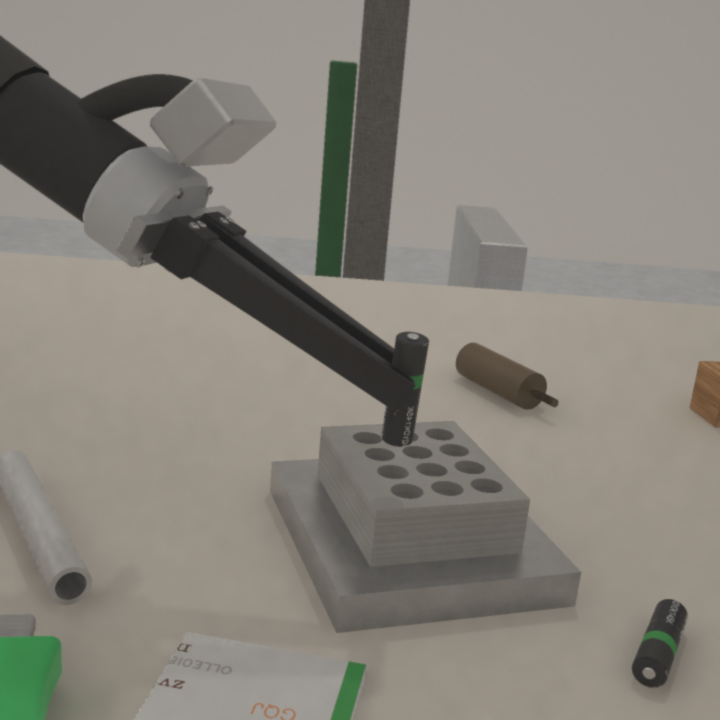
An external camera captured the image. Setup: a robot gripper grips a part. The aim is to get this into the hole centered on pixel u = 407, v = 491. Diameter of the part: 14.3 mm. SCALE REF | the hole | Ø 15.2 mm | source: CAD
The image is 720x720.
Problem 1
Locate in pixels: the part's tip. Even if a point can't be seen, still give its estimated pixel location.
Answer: (396, 438)
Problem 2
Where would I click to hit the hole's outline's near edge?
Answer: (406, 498)
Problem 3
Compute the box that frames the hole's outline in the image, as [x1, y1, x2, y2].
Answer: [390, 483, 423, 498]
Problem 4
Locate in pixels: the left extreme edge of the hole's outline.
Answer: (390, 489)
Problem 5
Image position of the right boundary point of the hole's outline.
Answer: (423, 492)
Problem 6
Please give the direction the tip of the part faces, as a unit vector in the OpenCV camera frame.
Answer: [-0.12, 0.89, 0.44]
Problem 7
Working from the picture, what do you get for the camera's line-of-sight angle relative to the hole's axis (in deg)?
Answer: 64
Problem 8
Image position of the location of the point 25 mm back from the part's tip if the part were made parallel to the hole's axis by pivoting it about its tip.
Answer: (402, 386)
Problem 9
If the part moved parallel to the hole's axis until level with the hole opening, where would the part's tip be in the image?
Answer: (391, 488)
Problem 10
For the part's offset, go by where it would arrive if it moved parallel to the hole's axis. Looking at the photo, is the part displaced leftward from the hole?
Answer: Yes
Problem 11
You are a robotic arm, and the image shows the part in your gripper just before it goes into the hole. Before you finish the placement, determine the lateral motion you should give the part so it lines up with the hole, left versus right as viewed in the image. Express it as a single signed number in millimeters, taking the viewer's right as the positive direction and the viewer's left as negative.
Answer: +7.0 mm
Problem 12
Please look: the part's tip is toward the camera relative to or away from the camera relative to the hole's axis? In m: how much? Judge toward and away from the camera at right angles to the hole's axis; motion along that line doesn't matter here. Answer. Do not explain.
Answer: 0.0008 m away
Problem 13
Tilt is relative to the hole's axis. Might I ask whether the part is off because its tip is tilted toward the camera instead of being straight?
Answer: No
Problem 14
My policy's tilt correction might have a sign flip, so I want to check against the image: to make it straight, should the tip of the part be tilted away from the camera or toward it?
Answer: The tip should be tilted toward the camera.
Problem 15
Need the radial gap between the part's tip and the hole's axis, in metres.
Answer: 0.0071
